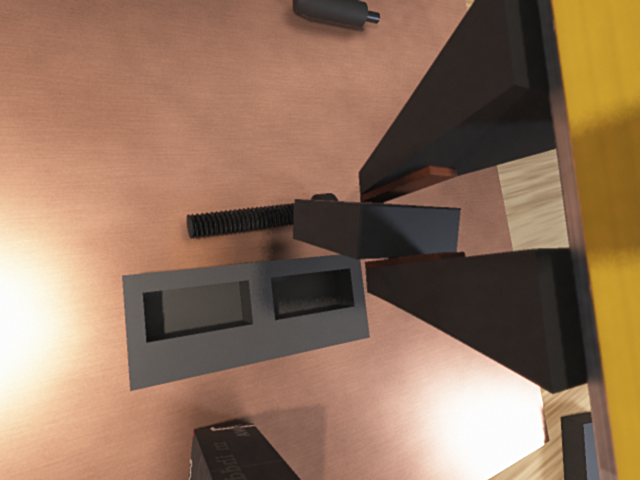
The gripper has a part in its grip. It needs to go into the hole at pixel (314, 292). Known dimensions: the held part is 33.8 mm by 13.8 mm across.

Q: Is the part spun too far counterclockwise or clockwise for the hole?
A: Clockwise
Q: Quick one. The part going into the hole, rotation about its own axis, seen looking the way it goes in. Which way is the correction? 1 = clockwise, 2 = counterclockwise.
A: 2
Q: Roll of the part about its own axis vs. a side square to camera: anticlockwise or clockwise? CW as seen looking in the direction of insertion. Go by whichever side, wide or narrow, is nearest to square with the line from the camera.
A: anticlockwise
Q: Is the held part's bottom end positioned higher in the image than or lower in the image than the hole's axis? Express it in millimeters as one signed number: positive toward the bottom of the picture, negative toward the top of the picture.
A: -26.6
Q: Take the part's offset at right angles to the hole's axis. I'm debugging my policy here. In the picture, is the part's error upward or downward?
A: Upward
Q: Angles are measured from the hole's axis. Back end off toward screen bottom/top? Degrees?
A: Toward screen bottom, 14°
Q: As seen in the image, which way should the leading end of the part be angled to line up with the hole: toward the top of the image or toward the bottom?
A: bottom
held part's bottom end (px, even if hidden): (335, 219)
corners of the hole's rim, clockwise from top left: (270, 277), (350, 268), (354, 306), (275, 320)
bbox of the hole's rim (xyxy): [270, 268, 354, 320]
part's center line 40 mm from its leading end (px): (407, 231)
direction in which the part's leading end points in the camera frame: [-0.44, -0.13, 0.89]
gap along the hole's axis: 22.7 mm
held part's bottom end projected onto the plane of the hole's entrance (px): (309, 228)
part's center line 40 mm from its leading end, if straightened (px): (406, 194)
